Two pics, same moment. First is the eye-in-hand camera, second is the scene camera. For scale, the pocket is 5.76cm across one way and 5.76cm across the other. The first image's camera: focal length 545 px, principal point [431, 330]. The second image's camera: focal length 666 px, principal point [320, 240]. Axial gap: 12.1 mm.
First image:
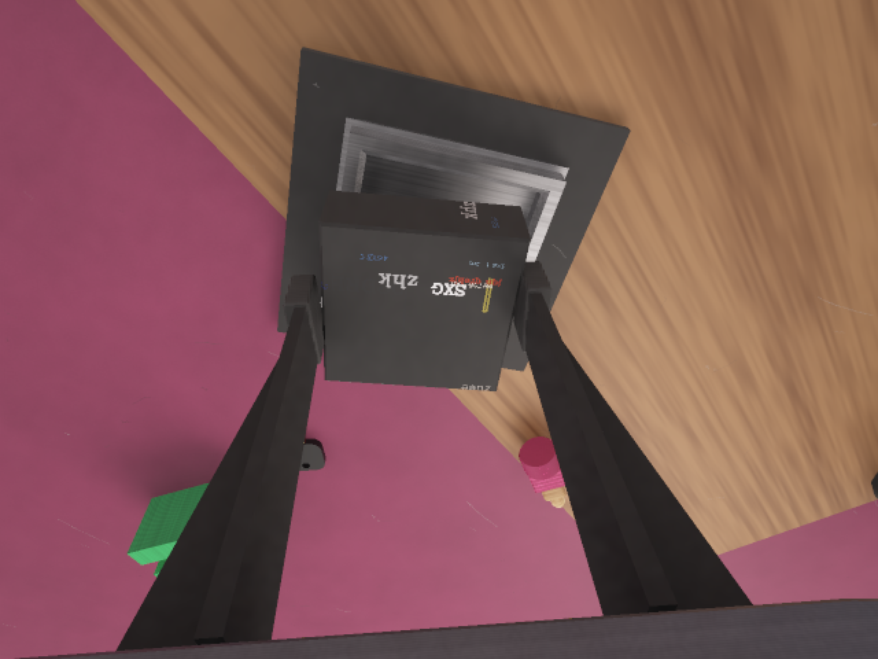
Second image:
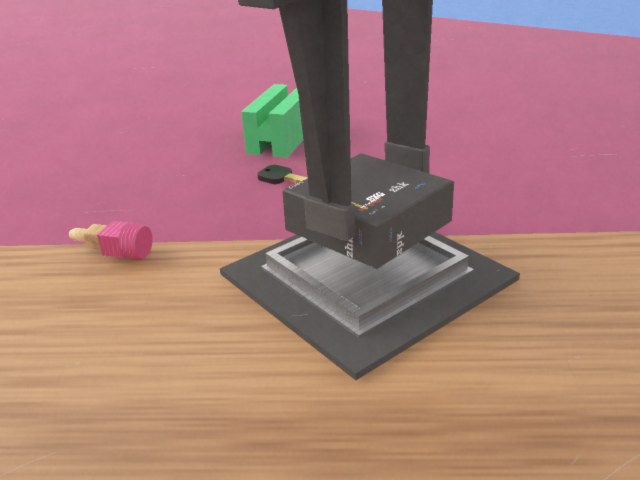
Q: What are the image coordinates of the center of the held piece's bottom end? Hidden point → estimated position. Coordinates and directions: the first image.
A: [418, 278]
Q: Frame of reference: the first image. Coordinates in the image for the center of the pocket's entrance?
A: [435, 255]
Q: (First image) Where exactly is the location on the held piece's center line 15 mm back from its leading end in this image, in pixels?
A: [418, 304]
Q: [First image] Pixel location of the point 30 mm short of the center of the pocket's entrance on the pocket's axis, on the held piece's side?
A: [439, 304]
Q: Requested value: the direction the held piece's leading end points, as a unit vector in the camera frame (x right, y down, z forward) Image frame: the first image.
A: [0.00, -0.61, 0.79]
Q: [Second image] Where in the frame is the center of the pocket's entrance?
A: [365, 254]
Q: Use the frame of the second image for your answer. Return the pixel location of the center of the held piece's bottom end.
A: [368, 226]
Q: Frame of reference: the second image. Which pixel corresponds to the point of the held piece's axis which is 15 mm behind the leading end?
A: [368, 198]
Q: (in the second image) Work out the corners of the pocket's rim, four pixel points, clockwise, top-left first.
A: [282, 253], [369, 213], [450, 255], [360, 304]
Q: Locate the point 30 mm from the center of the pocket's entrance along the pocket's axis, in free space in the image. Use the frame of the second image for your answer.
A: [363, 199]
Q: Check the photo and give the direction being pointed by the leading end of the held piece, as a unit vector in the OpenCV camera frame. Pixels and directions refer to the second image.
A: [0.04, 0.87, 0.49]
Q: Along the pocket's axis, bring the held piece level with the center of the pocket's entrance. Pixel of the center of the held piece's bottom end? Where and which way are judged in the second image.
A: [369, 248]
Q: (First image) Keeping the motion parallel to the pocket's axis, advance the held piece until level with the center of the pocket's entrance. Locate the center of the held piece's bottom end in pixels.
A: [418, 259]
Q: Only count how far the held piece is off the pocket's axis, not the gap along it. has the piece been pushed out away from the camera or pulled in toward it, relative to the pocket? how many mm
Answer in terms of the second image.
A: pushed out away from the camera, 5.8 mm
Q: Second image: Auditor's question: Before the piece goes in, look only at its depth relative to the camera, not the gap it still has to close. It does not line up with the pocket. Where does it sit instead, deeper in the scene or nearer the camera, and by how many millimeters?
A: Deeper in the scene, 5.8 mm
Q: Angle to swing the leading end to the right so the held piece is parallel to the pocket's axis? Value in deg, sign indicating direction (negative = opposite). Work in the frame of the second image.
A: 1
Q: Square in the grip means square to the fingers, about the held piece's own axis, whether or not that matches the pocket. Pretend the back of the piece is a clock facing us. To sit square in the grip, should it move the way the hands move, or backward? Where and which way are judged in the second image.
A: It should move backward, 7°.
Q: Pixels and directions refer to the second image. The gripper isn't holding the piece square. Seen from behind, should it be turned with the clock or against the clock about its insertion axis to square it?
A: It should be turned against the clock.
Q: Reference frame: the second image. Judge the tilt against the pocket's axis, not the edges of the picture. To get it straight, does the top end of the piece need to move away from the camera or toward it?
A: Toward
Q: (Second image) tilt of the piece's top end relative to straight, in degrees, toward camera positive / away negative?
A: -2°
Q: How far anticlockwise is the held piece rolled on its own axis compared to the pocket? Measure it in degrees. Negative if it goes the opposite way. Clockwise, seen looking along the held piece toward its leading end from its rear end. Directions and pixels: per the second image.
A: 8
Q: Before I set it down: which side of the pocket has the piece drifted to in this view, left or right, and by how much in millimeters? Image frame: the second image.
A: Right, 2.0 millimeters
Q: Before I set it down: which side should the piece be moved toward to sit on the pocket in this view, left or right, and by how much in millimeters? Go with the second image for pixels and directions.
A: Left, 2.0 millimeters
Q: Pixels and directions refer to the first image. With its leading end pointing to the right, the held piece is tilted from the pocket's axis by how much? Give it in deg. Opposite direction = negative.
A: 2
